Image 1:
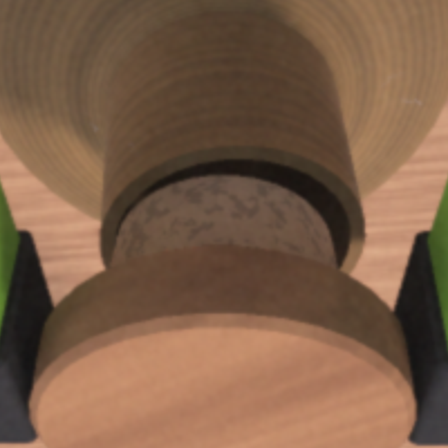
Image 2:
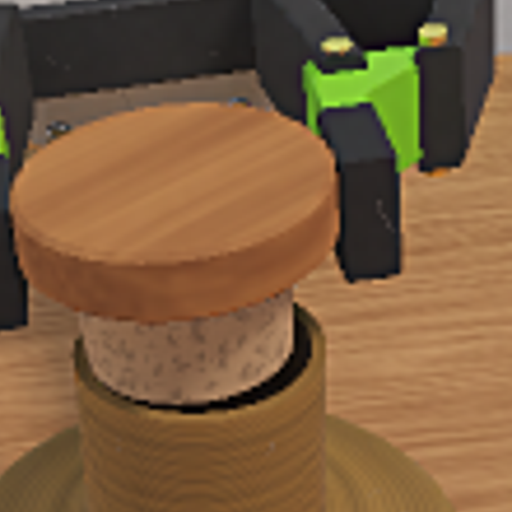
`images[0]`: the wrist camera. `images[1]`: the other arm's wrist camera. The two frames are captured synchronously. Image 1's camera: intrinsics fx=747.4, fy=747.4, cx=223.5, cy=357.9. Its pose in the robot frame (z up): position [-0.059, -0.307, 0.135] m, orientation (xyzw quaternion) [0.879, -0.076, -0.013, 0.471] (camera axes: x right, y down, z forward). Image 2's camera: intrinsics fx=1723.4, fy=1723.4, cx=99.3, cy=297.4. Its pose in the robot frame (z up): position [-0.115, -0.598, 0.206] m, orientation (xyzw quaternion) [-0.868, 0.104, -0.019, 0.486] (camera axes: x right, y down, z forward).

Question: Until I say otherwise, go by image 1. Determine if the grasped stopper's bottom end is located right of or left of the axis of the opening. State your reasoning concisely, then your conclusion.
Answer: Leading end at (224, 257), opening at (233, 250)
Gap along the axis ≈ 1.0 mm
Pushed straight in, it lands at (223, 252)
Its miss has a component of 9.3 px left
Scale that way ≈ 6.93 px/mm
Offset = 9.3 / 6.93 = 1.3 mm
=> left
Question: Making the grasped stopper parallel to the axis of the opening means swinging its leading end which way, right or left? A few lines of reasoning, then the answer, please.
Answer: Leading end at (224, 257)
20 mm back along its center line: (223, 374)
If it were straight, that would be at (231, 374)
The difference has a component of 8.7 px left
At about 7.77 px/mm, that's 8.7 / 7.77 = 1.1 mm
Its rear end leans asin(1.1 / 20) = 3° that way, so its leading end points right
=> left
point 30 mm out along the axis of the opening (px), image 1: (246, 434)
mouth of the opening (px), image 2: (199, 347)
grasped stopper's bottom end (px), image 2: (190, 343)
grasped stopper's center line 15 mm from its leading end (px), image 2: (180, 257)
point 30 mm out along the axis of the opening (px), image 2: (191, 170)
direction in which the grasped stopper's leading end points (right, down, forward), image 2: [0.12, 0.84, 0.52]
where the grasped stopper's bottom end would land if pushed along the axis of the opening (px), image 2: (190, 349)
